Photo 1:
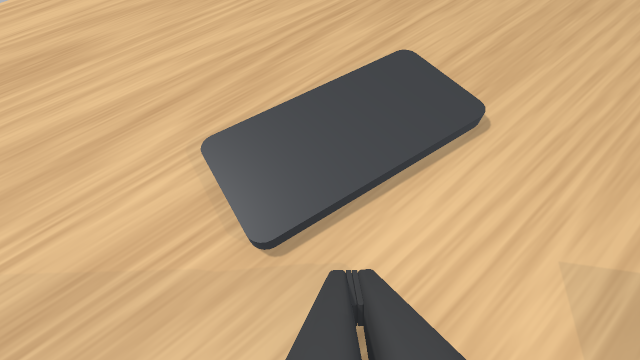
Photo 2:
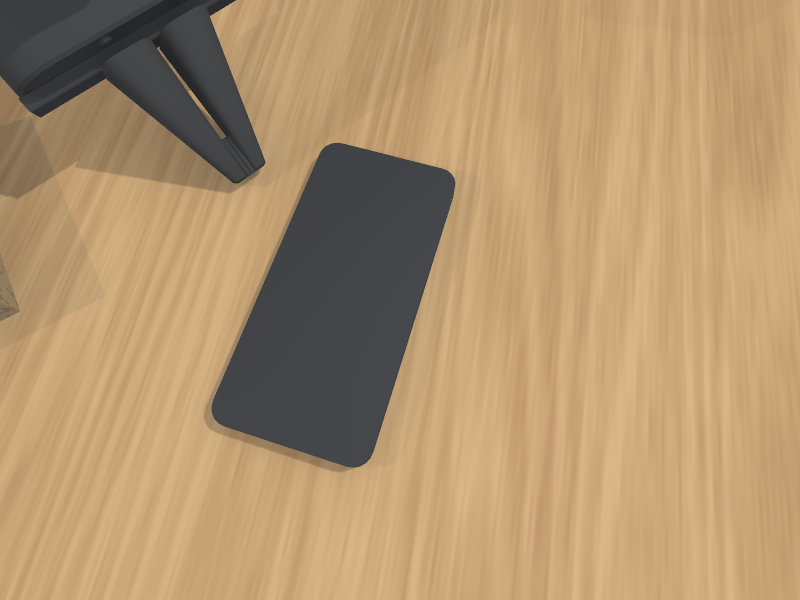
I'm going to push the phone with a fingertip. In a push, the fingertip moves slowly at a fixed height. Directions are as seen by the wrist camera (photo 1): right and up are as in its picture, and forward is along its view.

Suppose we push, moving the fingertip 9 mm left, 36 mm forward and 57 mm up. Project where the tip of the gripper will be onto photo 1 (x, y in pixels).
[326, 143]

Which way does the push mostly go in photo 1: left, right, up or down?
up

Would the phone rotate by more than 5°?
Yes
